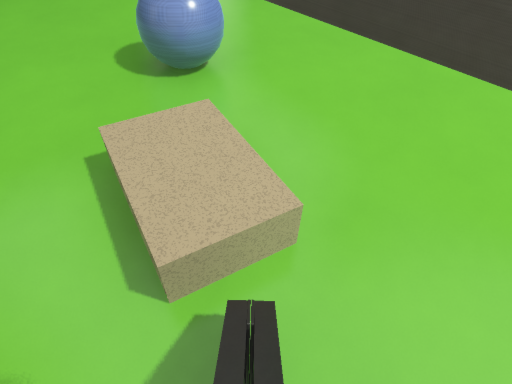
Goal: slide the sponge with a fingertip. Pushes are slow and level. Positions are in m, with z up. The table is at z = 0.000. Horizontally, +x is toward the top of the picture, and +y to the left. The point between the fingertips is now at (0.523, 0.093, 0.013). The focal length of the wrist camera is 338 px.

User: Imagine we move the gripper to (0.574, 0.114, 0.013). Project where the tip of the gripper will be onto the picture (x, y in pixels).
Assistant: (207, 220)

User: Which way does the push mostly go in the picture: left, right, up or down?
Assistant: up

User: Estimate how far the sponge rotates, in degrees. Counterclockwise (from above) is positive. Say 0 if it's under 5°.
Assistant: 0

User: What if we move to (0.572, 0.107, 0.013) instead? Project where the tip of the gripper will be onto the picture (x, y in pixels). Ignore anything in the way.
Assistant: (223, 223)

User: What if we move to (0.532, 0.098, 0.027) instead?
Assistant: (239, 286)
